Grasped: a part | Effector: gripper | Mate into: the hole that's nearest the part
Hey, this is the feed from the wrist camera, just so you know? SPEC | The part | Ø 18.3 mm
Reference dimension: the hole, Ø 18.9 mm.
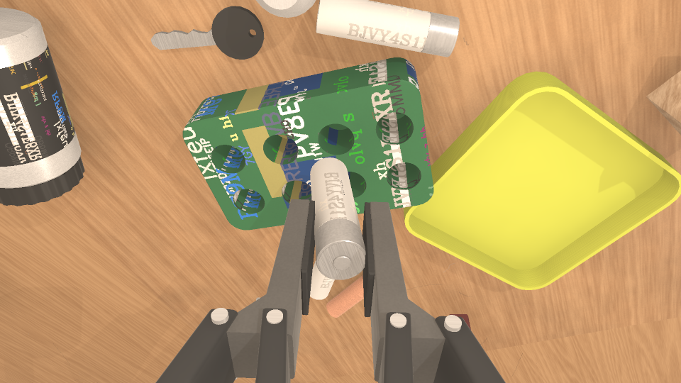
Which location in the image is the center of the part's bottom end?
(328, 174)
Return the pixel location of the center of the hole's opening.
(336, 139)
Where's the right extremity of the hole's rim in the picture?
(354, 142)
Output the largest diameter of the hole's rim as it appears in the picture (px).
36 px
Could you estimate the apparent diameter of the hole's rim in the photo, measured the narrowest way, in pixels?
31 px
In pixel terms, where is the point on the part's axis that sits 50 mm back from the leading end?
(338, 236)
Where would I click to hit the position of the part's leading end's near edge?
(330, 157)
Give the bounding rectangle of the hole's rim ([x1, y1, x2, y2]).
[318, 123, 354, 154]
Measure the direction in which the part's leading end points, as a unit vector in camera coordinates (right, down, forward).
[-0.10, -0.52, 0.85]
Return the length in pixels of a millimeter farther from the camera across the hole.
1.6
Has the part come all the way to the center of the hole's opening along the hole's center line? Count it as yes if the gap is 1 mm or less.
no
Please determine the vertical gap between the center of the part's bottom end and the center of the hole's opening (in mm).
22 mm
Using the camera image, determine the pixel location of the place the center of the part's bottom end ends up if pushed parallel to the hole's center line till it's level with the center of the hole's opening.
(332, 149)
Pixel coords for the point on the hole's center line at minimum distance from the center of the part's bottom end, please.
(333, 164)
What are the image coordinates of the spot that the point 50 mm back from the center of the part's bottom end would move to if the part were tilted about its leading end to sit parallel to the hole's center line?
(318, 248)
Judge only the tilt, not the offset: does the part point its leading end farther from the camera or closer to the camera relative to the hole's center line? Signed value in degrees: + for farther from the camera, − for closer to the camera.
8
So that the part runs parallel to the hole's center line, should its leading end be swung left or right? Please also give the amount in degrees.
right, 8 deg
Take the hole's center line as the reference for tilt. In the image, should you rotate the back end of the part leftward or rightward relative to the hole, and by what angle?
Leftward, 8°
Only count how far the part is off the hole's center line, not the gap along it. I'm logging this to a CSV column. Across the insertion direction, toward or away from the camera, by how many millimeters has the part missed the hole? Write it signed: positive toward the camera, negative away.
-6
